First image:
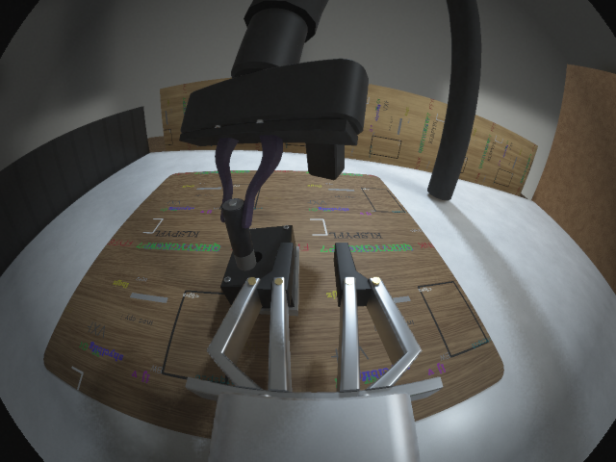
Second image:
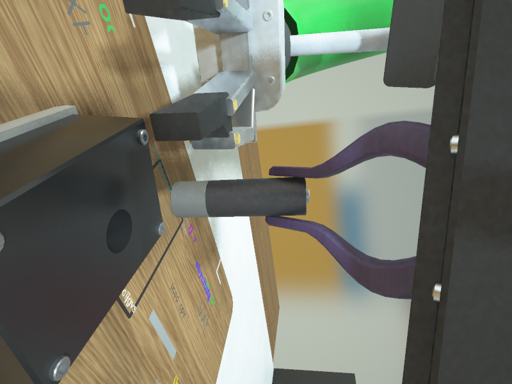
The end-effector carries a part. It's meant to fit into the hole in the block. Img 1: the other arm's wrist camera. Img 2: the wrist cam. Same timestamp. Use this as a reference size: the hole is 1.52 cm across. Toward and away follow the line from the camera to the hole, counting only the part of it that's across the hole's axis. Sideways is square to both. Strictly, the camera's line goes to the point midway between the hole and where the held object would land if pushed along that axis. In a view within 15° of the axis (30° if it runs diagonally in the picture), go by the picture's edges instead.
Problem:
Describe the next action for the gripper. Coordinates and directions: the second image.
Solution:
Swing the part's back end 7° down in the image, pivoting on its tip. Move the part 1.4 cm down in the image and 1.5 cm towards the camera. Then slide it straight in.

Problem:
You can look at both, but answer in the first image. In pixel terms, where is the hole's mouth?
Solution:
[253, 257]

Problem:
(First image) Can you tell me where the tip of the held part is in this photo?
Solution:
[246, 263]

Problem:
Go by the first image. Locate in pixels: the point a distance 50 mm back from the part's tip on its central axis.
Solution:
[233, 204]

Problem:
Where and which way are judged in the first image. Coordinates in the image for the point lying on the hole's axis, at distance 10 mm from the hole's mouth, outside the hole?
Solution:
[250, 248]

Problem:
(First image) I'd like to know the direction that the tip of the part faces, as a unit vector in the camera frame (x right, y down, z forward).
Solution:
[-0.03, 0.79, 0.61]

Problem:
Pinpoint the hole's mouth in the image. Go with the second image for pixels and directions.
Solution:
[120, 231]

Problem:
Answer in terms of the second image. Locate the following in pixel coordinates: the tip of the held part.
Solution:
[177, 199]

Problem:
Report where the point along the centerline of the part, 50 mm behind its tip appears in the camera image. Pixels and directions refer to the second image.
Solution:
[305, 195]

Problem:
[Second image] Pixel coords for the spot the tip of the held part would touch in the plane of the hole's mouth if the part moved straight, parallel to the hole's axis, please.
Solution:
[146, 197]

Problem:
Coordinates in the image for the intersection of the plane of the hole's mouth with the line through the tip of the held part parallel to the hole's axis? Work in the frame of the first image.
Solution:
[251, 275]
